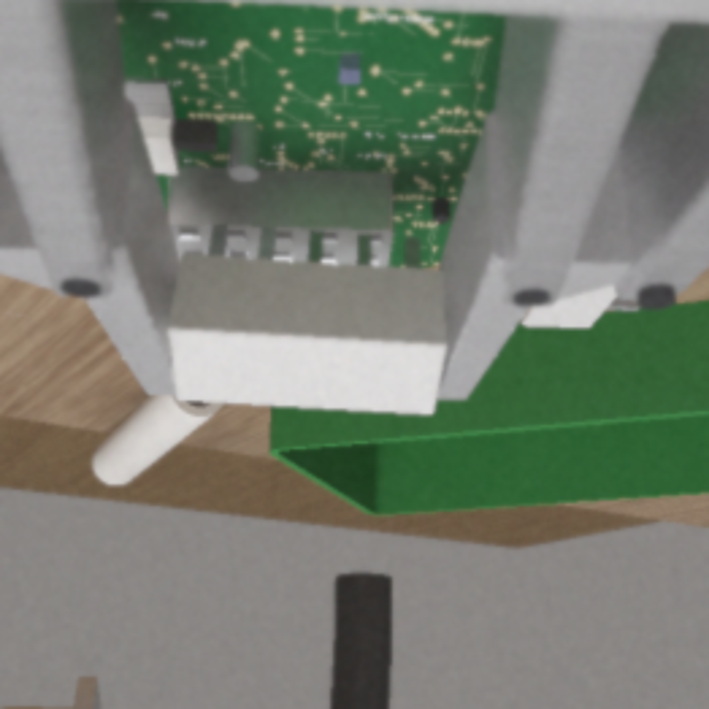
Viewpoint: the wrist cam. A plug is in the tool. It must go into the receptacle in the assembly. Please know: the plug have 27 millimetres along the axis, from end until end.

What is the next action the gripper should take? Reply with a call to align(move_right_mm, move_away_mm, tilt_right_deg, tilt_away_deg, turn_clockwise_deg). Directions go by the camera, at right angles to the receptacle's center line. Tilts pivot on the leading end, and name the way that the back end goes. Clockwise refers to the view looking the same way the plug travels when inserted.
align(-6.0, 7.9, 3, 20, 0)
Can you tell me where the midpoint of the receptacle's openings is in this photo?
(281, 247)
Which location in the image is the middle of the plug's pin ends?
(316, 253)
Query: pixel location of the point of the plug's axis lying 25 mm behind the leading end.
(307, 367)
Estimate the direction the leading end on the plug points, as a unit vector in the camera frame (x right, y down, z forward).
[0.01, -0.79, 0.62]
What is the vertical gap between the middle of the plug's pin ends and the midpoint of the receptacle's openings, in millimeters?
4.9 mm
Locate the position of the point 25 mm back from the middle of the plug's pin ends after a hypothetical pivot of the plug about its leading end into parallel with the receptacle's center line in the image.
(314, 393)
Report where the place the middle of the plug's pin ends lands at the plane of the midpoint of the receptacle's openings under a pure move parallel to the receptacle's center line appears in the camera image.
(316, 227)
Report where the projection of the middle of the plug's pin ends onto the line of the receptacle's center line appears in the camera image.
(281, 272)
